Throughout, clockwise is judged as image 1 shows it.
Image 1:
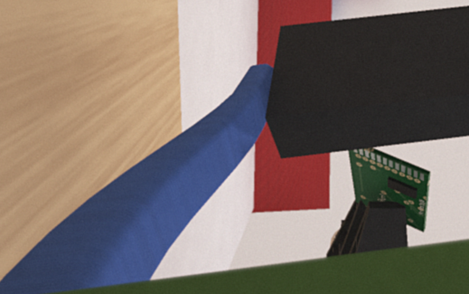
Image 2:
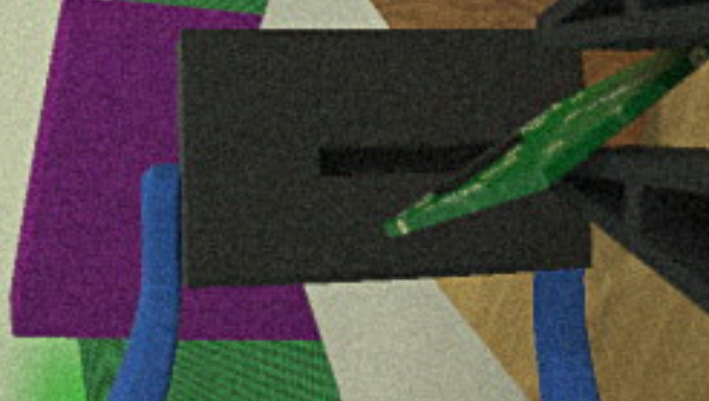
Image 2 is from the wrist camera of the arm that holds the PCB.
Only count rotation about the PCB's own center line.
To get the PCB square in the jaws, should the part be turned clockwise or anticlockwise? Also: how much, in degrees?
31.0° anticlockwise
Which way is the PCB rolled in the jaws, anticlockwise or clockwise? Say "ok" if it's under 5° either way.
Clockwise
